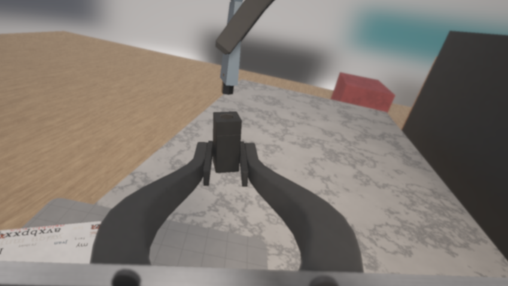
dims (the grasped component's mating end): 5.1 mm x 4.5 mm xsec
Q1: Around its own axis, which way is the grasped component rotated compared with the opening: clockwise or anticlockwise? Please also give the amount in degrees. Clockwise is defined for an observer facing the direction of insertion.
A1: Can't tell exactly from this view: probably between 12 degrees clockwise and 25 degrees anticlockwise. A closer look or another angle would help.

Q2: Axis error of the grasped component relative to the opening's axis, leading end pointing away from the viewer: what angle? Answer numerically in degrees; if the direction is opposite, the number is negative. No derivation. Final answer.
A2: -2

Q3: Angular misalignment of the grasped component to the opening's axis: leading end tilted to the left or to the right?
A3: left

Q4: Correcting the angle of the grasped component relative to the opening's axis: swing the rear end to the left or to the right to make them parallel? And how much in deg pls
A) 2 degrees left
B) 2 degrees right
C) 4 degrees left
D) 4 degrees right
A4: C

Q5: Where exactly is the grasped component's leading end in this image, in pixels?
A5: (227, 93)

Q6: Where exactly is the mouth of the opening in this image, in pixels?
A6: (227, 116)

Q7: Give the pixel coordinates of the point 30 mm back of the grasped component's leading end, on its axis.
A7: (235, 12)

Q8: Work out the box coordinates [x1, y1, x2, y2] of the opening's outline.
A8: [220, 113, 233, 119]

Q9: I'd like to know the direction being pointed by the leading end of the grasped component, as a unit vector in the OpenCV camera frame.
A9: [-0.08, 0.91, 0.40]

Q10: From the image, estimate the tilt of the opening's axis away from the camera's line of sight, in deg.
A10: 68 degrees

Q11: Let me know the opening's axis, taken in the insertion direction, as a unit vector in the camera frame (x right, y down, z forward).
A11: [-0.01, 0.90, 0.43]

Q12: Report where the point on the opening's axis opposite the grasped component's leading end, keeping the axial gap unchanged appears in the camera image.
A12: (227, 94)

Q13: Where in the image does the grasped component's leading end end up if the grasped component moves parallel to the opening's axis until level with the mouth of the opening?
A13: (226, 115)

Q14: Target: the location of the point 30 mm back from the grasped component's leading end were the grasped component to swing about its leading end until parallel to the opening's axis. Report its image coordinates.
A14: (229, 12)

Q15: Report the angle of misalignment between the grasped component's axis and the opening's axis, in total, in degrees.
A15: 5 degrees
